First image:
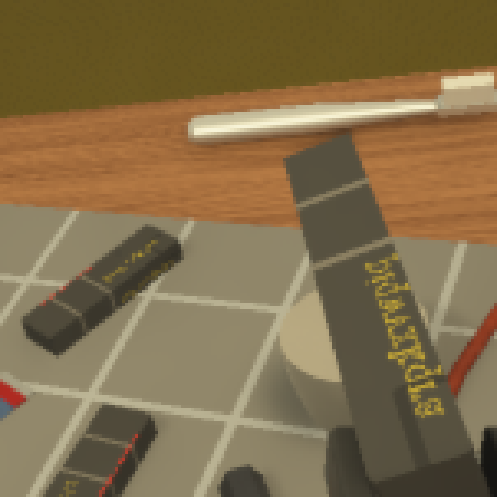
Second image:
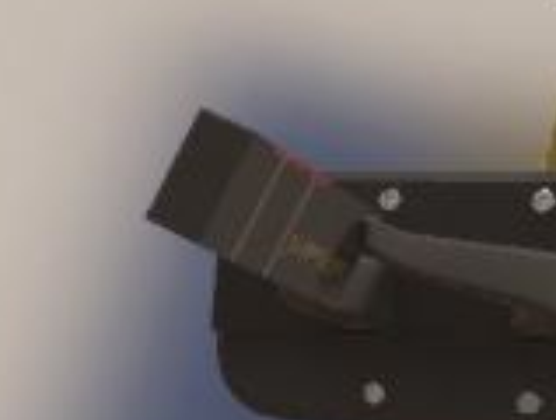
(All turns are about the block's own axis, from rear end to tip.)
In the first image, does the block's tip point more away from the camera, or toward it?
Away
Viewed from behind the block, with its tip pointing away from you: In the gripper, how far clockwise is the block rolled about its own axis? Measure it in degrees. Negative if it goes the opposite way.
-24
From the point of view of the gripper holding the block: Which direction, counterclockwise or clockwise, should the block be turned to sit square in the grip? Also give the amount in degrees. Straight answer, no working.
Clockwise, 24 degrees
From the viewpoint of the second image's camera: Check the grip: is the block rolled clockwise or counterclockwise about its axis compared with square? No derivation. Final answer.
Clockwise
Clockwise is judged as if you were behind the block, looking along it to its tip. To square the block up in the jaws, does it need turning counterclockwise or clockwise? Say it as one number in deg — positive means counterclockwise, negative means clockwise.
-24
